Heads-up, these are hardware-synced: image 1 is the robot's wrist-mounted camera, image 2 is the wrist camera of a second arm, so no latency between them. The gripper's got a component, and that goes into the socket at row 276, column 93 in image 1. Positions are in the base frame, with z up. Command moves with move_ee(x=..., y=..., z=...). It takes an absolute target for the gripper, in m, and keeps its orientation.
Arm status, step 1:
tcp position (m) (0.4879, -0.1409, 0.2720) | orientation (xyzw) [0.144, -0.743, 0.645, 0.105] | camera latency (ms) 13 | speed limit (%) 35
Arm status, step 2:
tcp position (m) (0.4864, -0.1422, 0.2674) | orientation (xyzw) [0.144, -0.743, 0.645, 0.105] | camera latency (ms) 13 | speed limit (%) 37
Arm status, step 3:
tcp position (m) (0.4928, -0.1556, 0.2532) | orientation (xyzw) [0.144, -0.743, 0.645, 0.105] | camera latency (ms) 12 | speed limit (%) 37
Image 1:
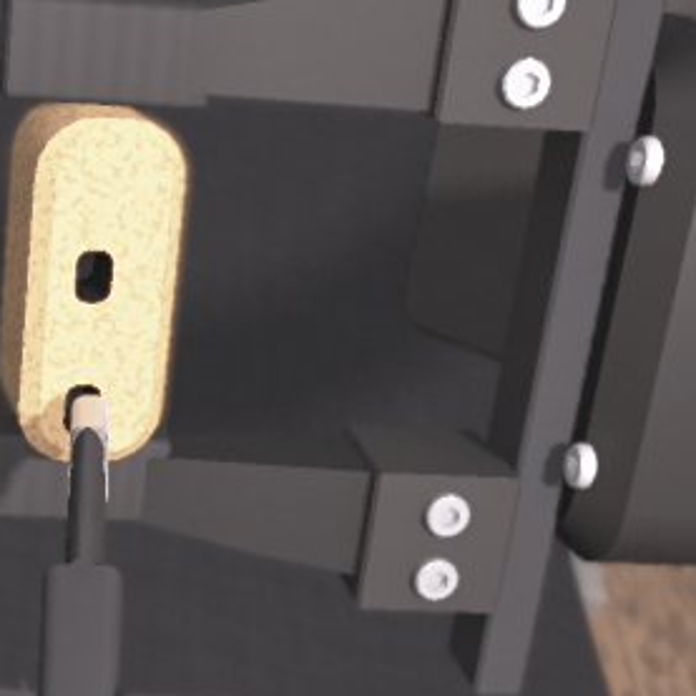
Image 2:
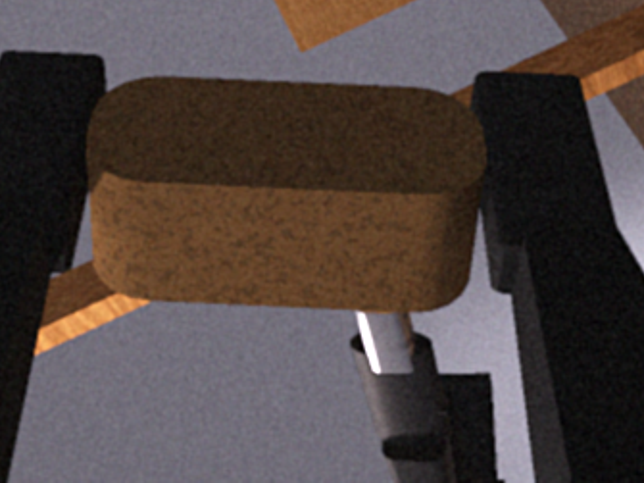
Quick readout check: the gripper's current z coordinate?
0.2532 m
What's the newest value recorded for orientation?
[0.144, -0.743, 0.645, 0.105]
